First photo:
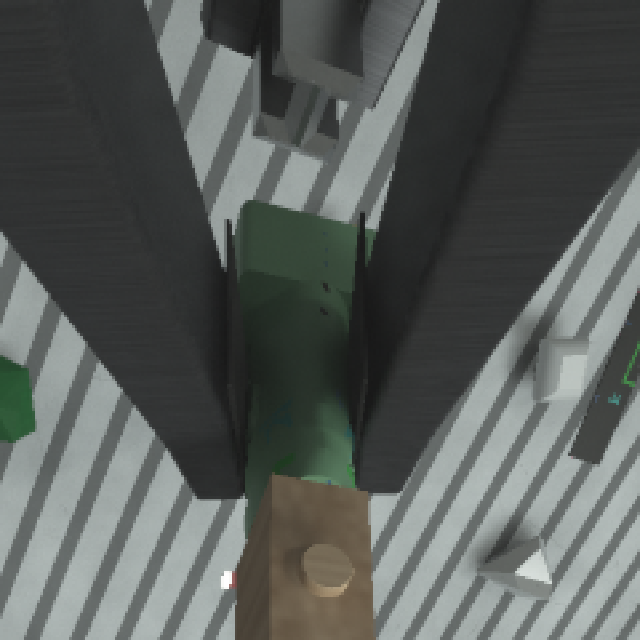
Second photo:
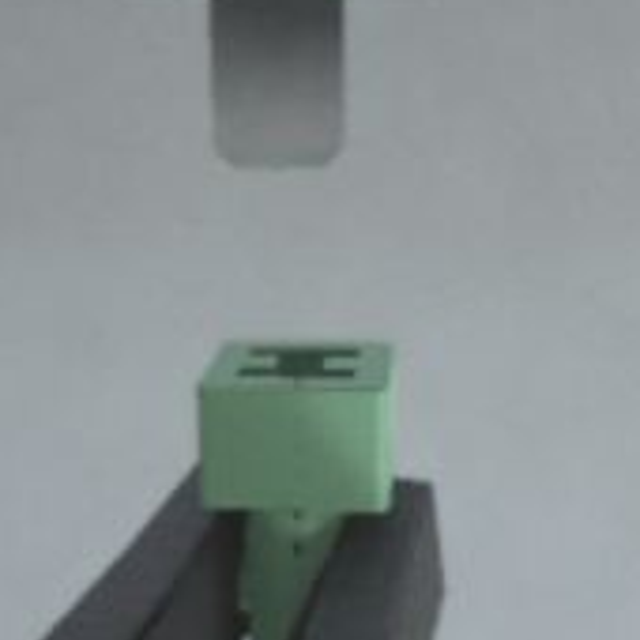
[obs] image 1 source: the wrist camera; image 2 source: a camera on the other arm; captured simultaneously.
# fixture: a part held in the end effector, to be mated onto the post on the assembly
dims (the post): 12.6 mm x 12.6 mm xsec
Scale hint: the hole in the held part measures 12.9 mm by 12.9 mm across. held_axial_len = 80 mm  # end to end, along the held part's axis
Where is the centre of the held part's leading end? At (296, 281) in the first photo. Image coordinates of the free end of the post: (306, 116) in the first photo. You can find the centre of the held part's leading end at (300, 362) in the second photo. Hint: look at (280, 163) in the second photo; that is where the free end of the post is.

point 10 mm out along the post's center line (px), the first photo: (307, 161)
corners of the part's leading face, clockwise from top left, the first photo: (243, 195), (389, 232), (340, 354), (211, 326)
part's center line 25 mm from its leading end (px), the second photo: (302, 567)
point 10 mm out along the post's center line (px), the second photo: (282, 261)
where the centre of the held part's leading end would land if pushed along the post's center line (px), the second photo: (298, 154)
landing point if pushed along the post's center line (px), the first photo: (295, 177)
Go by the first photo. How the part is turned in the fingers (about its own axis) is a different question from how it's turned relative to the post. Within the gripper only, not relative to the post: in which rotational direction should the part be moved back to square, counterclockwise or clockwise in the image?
Counterclockwise
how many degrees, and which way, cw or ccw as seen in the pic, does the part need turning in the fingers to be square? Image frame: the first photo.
17° ccw
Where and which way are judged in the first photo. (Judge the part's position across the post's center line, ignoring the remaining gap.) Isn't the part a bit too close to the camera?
No
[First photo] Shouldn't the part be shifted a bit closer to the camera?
Yes
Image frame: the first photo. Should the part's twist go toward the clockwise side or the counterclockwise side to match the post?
clockwise
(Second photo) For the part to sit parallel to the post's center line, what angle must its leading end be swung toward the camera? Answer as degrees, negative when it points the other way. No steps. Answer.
0
